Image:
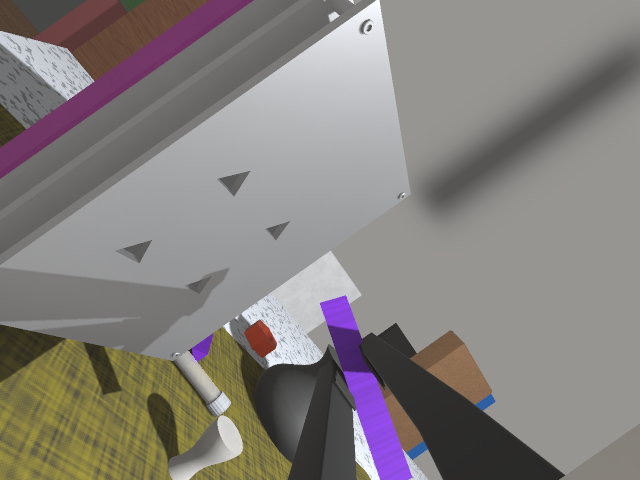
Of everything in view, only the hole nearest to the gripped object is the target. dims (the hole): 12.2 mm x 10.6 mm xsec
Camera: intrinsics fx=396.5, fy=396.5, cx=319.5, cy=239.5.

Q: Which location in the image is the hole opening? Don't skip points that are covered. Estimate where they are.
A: (277, 230)
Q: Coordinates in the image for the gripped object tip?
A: (330, 301)
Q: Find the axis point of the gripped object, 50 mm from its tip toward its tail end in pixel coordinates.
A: (377, 434)
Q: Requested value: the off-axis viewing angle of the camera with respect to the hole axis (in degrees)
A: 56°
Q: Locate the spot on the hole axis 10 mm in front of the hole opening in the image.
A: (287, 246)
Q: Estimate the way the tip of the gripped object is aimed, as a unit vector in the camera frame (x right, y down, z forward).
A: [-0.32, -0.90, 0.29]
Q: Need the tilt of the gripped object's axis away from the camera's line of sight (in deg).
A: 82°
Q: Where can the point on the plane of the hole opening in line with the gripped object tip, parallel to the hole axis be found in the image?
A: (283, 229)
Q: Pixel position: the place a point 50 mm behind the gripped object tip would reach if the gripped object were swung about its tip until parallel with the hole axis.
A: (408, 421)
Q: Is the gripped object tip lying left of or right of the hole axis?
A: right
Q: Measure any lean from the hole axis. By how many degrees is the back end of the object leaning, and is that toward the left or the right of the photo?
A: 14°, toward the left.
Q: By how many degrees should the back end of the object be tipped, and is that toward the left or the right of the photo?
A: 14°, toward the right.
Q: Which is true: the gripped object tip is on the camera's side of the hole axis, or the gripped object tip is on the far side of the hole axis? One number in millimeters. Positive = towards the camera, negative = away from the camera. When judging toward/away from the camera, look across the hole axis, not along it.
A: -2
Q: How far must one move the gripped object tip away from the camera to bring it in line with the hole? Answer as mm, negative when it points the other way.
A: -2
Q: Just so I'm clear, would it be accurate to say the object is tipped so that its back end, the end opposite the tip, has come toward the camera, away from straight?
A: No
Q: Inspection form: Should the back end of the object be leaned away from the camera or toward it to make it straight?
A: The back end should be leaned 13° toward the camera.
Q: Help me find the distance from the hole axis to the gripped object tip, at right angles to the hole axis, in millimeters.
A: 3 mm
